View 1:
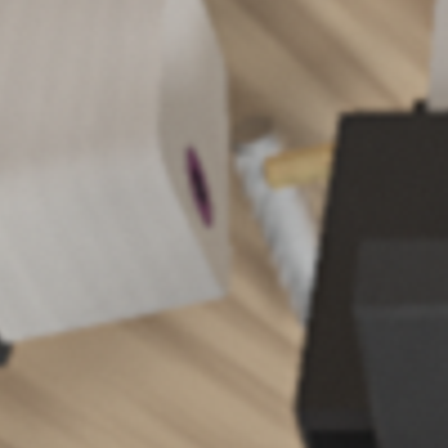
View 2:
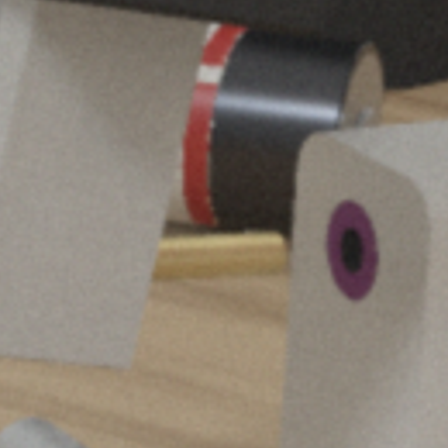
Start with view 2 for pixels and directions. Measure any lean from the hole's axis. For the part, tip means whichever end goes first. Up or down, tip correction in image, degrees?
Up 3°

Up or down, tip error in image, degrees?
Down 3°
